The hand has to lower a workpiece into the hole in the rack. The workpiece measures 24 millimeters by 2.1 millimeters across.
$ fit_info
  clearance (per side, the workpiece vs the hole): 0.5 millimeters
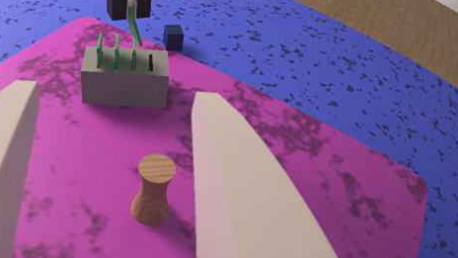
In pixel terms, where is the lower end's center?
(136, 39)
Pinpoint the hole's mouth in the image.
(150, 62)
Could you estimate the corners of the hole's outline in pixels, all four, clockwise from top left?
(149, 54), (152, 54), (152, 71), (149, 71)
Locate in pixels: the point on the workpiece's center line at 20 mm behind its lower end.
(130, 17)
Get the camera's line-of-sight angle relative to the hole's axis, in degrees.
55.2 deg
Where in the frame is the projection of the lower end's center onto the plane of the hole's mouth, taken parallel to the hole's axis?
(135, 70)
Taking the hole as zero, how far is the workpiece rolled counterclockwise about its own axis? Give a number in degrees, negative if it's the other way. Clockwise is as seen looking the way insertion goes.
18.9
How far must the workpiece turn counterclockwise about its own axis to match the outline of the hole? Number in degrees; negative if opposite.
-18.9
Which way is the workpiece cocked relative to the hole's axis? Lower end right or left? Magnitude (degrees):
right, 16.9 deg
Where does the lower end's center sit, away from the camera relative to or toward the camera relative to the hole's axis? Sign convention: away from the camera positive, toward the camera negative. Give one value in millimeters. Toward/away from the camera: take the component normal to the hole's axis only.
-14.0
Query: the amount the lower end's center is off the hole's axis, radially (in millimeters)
18.8 mm
